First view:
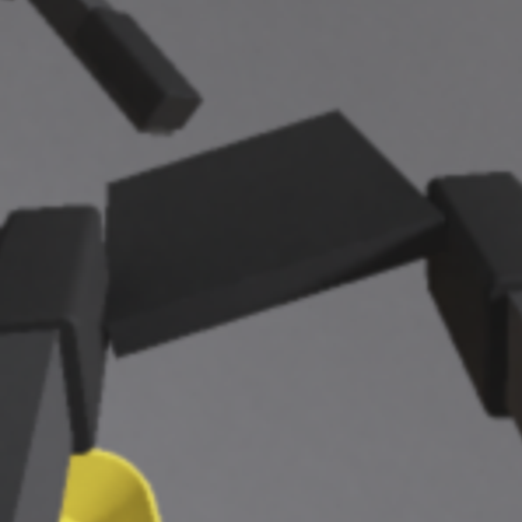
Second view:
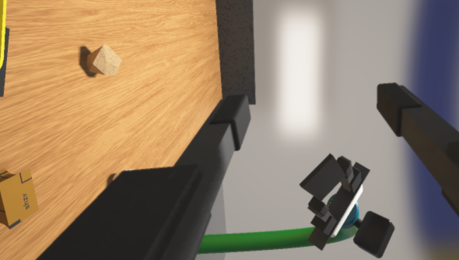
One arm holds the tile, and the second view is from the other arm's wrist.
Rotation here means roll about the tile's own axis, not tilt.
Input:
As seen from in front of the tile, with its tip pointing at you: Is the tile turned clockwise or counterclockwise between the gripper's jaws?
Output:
clockwise
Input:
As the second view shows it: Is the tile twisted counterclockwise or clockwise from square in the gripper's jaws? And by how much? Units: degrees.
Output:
clockwise, 13°
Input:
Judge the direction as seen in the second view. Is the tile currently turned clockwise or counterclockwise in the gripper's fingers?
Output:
clockwise
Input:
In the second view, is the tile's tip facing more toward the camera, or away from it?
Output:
toward
